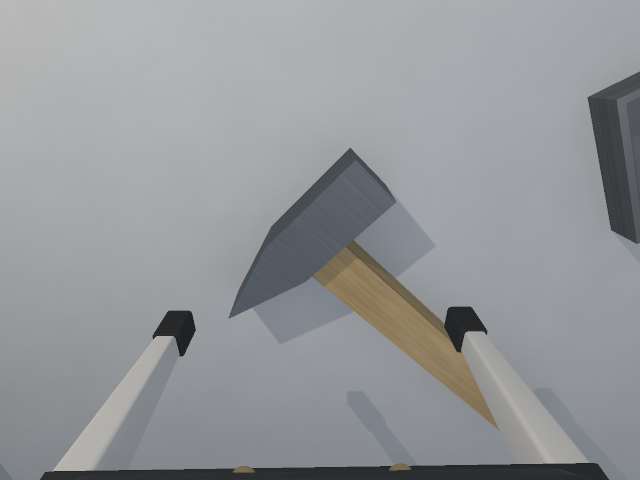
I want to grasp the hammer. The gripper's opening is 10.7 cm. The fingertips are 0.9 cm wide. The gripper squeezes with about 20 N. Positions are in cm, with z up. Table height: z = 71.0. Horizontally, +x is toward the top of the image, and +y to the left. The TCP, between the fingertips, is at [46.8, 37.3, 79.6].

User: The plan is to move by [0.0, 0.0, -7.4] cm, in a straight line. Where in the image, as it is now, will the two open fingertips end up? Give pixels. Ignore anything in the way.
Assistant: [232, 242] and [404, 240]

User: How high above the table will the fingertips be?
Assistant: 1.2 cm

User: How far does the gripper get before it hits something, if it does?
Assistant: All the way
